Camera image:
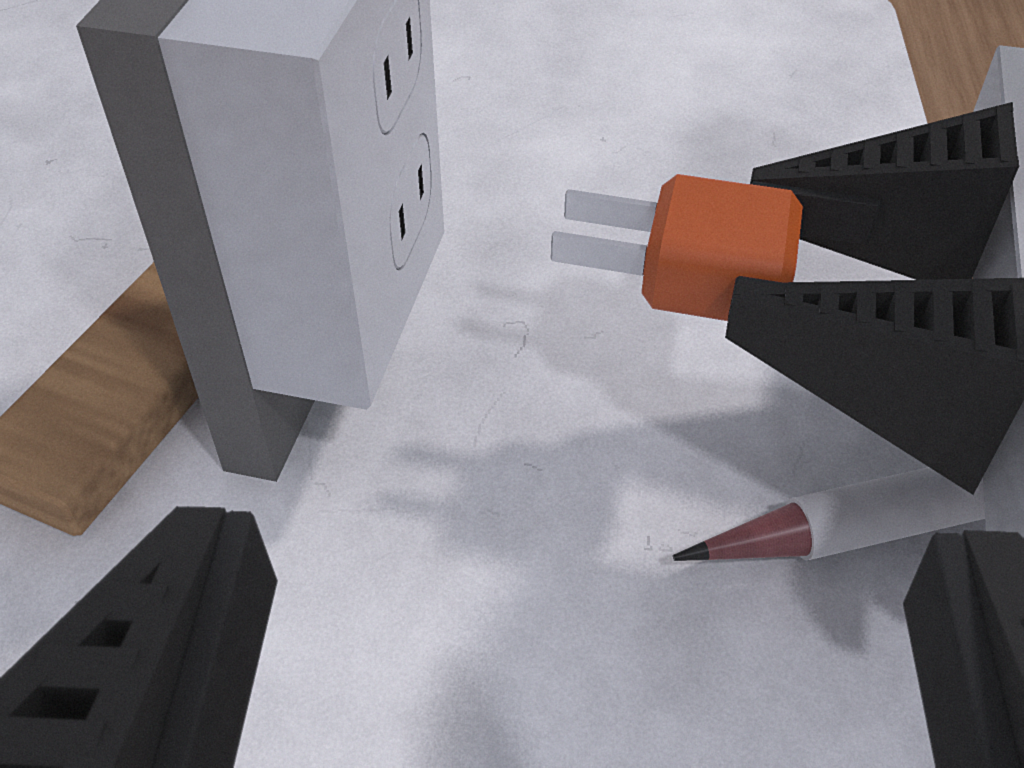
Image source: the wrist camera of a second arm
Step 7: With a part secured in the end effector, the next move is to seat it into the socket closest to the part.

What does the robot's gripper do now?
It's lined up and straight, so guide it straight in.
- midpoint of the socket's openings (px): (411, 201)
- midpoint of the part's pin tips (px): (558, 224)
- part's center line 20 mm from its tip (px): (661, 240)
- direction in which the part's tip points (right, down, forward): [-0.97, -0.17, 0.16]
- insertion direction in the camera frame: [-0.97, -0.17, 0.16]
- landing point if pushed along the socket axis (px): (411, 202)
